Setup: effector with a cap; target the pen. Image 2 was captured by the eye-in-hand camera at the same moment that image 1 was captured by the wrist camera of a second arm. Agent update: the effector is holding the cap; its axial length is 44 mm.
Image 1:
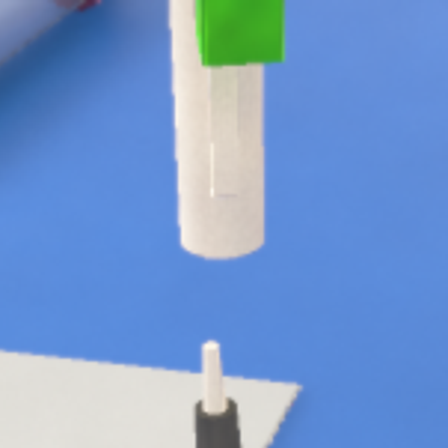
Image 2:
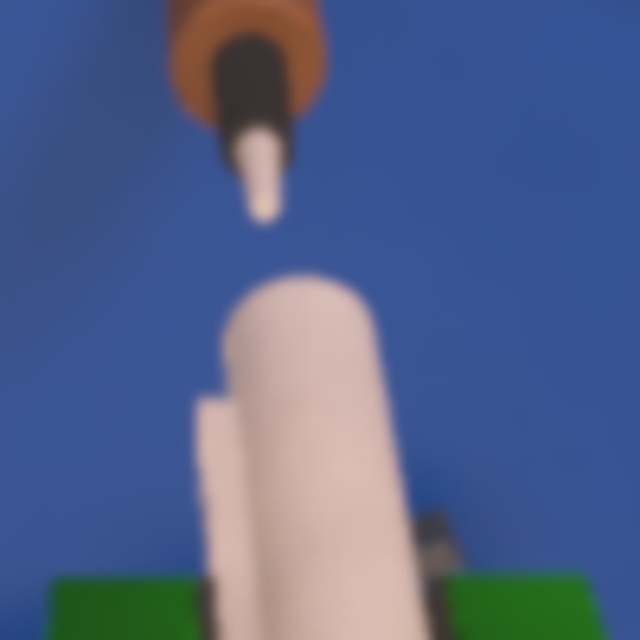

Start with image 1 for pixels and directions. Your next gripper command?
Tilt the cap's back end 2° left, pivoting on its leading end. Shift the cap 2.6 mm left and 1.8 mm closer to the camera. Then guide it straight on.

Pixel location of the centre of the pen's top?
(210, 346)

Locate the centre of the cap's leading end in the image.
(222, 240)

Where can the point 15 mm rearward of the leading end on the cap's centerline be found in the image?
(219, 124)

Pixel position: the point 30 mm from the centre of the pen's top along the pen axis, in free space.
(192, 121)

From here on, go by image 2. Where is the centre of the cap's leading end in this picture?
(298, 338)

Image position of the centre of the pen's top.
(264, 208)

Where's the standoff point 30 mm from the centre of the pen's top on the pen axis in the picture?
(291, 442)

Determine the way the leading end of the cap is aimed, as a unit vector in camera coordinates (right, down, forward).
[-0.03, -0.65, 0.76]

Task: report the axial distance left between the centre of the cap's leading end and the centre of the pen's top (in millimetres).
13.5

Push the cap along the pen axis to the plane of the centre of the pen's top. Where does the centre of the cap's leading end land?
(285, 239)

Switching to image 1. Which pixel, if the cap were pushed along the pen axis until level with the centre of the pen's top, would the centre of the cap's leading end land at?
(229, 337)
